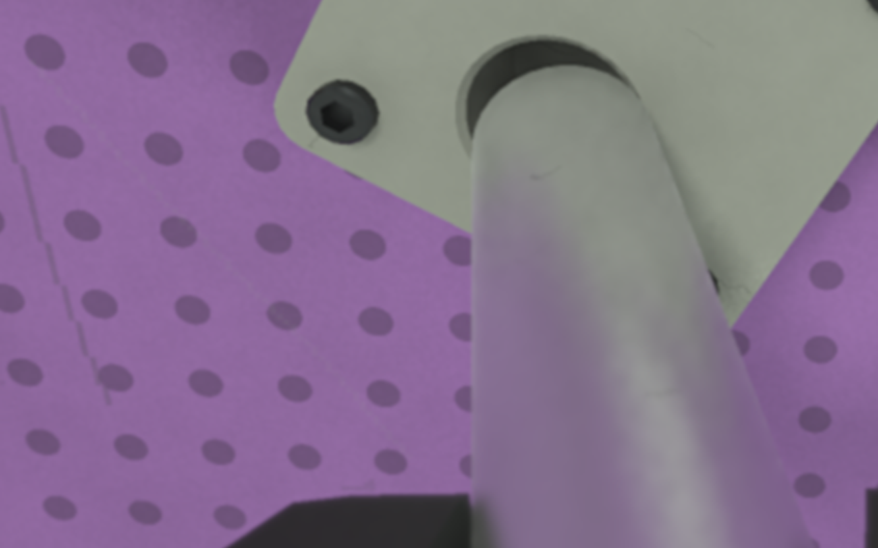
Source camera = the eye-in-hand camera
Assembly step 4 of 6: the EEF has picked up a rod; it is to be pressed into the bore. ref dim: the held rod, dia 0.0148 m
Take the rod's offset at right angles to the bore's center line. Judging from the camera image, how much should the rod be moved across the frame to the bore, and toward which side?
1.8 mm toward the left
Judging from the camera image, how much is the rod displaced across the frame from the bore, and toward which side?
1.8 mm toward the right
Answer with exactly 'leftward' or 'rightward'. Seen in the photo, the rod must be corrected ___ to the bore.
leftward
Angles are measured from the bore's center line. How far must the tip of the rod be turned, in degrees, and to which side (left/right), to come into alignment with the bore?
19 degrees, right
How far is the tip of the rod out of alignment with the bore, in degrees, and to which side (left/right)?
19 degrees, left
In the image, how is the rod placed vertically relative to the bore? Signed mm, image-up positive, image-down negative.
-1.0 mm
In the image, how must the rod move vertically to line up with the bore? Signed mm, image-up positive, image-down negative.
+1.0 mm
